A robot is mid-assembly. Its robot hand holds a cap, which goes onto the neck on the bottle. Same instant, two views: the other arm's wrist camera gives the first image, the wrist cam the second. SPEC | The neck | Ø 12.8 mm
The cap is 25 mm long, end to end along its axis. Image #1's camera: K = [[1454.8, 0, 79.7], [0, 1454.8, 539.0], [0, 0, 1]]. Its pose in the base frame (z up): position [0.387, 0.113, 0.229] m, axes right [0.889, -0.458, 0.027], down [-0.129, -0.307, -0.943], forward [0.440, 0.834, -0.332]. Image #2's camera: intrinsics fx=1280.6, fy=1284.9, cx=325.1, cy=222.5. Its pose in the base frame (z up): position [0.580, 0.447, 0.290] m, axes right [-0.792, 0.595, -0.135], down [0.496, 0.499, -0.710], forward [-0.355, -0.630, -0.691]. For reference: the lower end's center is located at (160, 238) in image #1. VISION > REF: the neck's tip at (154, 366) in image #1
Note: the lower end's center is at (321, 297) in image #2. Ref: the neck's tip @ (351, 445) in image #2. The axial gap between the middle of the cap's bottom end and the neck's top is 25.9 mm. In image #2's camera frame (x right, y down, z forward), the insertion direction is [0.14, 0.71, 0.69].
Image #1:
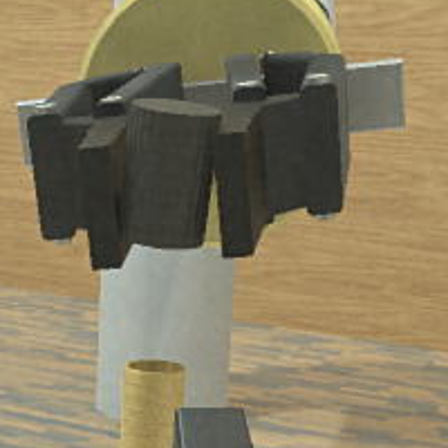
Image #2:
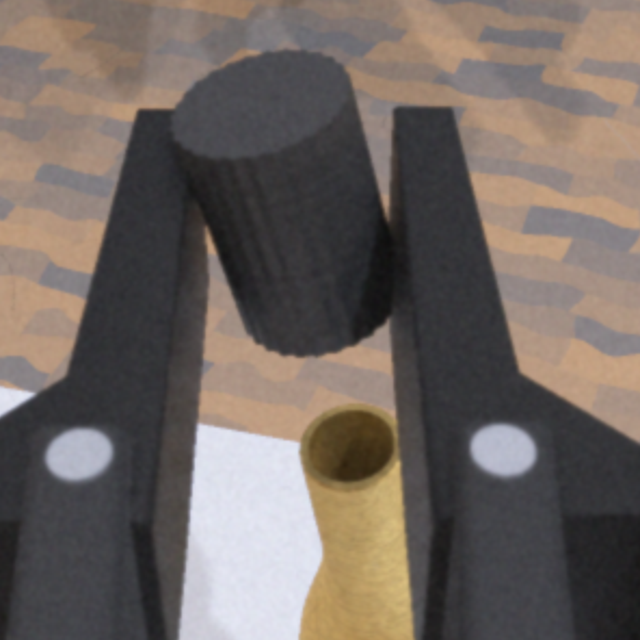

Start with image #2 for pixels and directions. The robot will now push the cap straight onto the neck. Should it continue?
No. Swing the cap's rear end 4 degrees right and 6 degrees closer to the camera, pivoting on its lower end. Then slide it straight on.

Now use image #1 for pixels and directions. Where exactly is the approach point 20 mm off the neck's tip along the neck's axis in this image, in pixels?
(158, 267)

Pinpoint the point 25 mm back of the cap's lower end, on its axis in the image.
(176, 109)

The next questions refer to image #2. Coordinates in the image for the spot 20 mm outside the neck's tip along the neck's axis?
(329, 336)

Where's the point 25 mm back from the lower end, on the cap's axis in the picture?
(261, 105)

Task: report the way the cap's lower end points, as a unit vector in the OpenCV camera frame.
[0.22, 0.76, 0.61]

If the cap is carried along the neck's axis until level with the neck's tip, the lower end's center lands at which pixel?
(351, 442)

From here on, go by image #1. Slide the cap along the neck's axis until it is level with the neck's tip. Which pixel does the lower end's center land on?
(154, 366)

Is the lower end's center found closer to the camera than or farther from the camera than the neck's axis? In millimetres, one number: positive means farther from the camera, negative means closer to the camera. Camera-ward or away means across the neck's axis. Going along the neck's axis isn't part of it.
-0.3

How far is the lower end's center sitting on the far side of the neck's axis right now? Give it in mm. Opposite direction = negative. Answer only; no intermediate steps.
-0.3

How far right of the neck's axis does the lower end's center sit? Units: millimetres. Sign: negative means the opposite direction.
0.0
